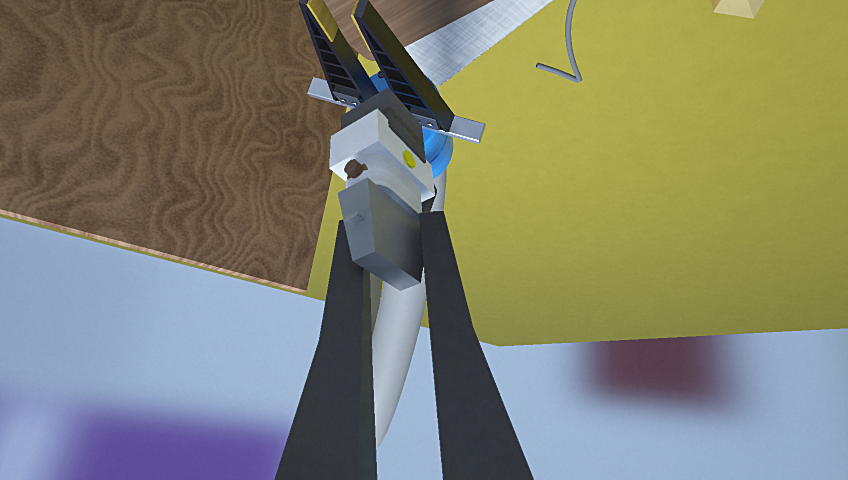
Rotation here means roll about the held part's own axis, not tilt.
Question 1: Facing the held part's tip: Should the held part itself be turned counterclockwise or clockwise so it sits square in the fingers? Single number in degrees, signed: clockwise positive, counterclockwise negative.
-30
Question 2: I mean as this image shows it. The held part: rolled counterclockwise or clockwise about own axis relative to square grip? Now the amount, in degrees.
Counterclockwise, 30 degrees
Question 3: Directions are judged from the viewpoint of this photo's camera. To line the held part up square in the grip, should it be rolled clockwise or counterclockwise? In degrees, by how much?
Clockwise, 30 degrees
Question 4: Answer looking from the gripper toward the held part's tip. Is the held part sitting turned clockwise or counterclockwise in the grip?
Counterclockwise
